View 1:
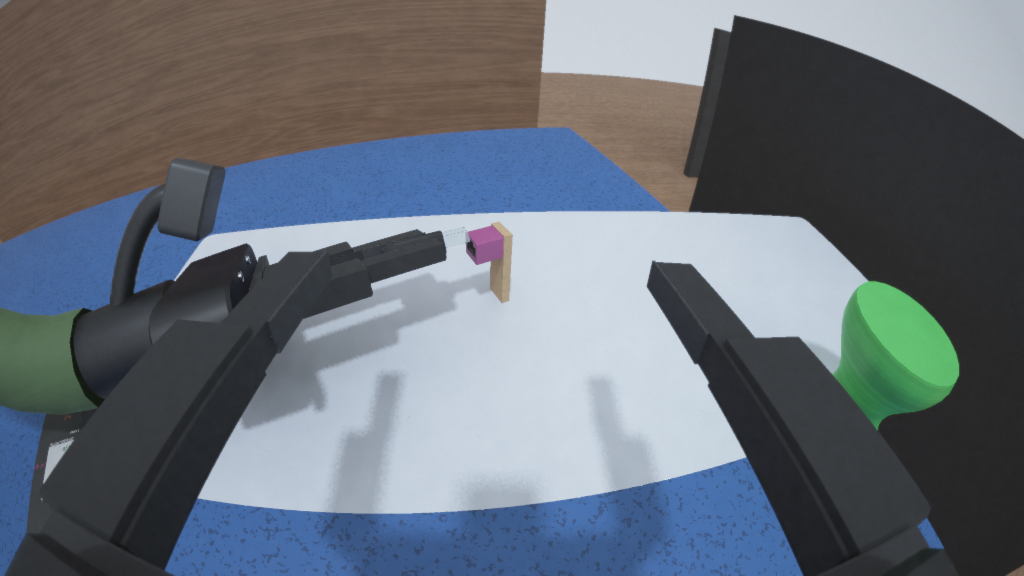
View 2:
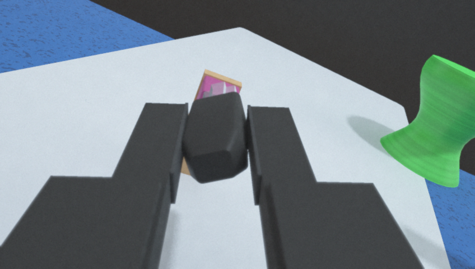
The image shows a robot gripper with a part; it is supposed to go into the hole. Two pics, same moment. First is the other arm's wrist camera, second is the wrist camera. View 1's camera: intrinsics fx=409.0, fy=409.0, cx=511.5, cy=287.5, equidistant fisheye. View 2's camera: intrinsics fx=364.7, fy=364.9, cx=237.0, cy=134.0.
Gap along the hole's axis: 3 mm
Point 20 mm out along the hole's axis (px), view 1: [439, 257]
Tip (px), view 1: [465, 236]
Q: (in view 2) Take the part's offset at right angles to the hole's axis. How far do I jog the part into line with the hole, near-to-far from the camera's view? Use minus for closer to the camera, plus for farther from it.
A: +9 mm
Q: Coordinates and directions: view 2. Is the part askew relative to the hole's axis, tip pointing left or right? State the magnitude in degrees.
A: Right, 1°
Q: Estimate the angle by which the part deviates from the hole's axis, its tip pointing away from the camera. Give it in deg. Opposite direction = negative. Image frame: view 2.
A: 1
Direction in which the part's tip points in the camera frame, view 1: [0.88, -0.27, 0.39]
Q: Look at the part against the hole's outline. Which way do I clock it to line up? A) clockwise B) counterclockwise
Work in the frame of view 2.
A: A
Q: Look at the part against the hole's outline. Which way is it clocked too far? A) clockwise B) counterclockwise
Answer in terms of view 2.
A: B
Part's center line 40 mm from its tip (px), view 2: [215, 151]
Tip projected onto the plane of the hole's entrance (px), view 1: [470, 235]
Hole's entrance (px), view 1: [471, 248]
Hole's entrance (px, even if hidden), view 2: [215, 113]
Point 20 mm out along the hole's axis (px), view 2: [213, 138]
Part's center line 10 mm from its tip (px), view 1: [449, 240]
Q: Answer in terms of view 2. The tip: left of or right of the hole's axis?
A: Right
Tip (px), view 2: [221, 96]
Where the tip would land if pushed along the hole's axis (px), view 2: [221, 93]
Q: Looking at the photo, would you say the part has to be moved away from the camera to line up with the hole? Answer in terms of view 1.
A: Yes
